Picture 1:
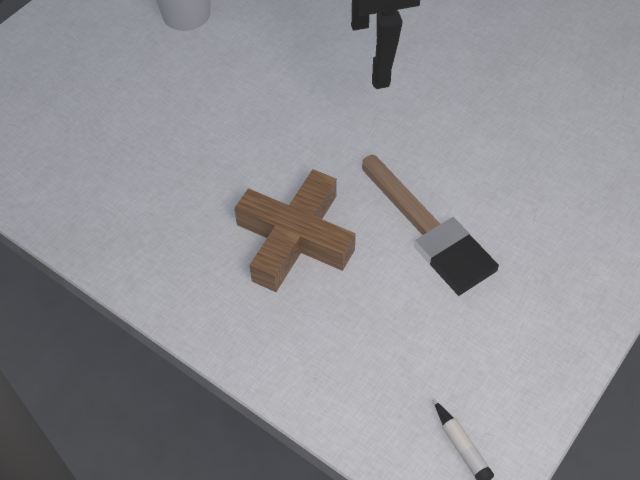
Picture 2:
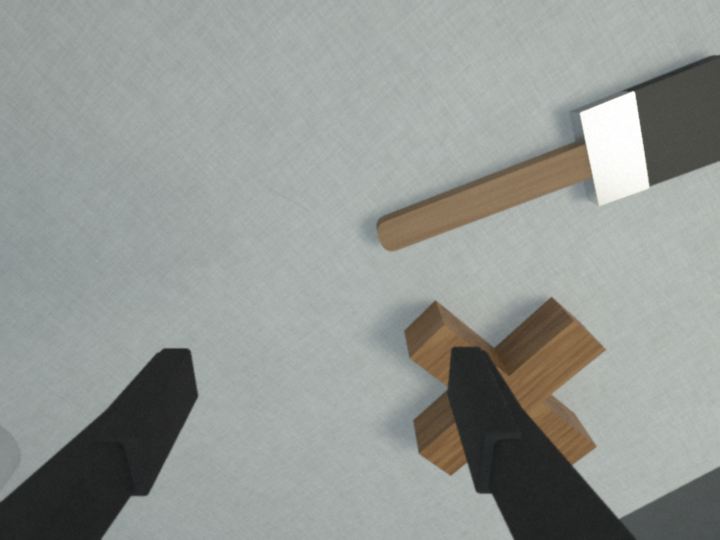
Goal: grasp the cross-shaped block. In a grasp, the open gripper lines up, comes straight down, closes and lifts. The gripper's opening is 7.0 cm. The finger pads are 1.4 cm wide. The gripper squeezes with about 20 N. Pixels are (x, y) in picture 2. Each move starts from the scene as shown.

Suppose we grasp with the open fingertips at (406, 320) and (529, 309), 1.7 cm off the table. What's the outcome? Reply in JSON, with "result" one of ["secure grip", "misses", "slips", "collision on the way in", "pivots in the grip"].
{"result": "slips"}

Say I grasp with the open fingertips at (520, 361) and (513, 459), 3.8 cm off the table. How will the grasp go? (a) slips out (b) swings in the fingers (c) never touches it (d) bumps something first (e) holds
c

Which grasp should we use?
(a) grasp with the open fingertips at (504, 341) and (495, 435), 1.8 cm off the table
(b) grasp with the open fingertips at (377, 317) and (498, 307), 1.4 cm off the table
(a)

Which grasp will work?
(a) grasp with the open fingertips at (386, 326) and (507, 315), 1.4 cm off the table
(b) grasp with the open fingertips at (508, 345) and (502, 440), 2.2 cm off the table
(b)

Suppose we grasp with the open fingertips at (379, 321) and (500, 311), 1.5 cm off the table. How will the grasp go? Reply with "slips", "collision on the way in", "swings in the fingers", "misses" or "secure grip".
slips

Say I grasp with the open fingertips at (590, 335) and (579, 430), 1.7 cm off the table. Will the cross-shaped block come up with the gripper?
No

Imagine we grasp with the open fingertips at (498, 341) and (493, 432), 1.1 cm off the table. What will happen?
It's held firmly, and lifts cleanly.

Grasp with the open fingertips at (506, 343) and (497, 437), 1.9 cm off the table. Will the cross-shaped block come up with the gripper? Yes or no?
Yes

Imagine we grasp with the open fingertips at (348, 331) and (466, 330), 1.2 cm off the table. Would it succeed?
No
